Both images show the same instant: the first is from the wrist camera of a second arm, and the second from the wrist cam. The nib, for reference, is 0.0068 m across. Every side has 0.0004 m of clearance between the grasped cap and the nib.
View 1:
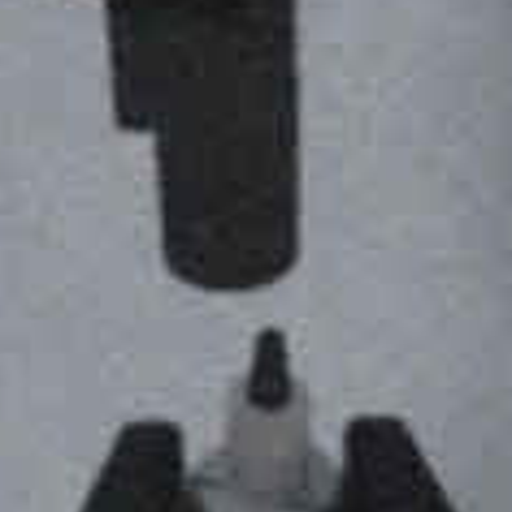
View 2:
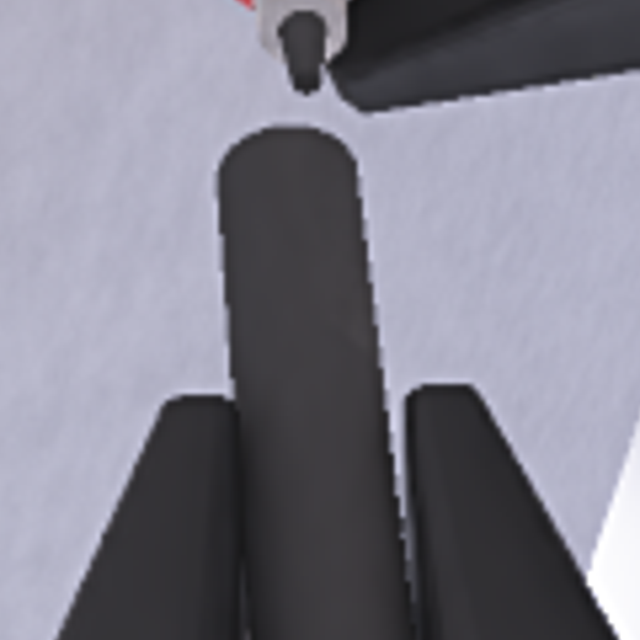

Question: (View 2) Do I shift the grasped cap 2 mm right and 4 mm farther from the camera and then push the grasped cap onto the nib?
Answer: No. That move goes the wrong way. Swing the grasped cap's rear end 2° closer to the camera, pivoting on its leading end. Move the grasped cap 2 mm right and 4 mm closer to the camera. Then push it straight on.
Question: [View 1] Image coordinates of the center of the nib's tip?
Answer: [270, 336]
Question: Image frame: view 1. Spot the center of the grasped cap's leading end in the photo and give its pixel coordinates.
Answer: [231, 255]
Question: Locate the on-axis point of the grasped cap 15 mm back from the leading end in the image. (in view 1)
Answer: [222, 59]
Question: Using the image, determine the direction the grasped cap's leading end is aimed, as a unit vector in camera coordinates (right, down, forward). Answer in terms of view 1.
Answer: [0.02, 0.70, 0.71]
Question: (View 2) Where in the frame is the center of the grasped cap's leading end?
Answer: [287, 175]
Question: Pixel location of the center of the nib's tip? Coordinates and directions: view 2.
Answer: [306, 82]
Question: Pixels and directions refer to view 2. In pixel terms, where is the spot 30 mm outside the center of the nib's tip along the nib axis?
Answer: [333, 420]
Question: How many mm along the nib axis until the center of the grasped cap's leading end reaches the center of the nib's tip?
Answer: 5 mm
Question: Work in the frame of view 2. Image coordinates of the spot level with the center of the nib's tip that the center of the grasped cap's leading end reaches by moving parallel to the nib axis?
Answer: [283, 127]
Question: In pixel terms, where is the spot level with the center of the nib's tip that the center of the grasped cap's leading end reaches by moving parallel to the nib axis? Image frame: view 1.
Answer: [230, 311]
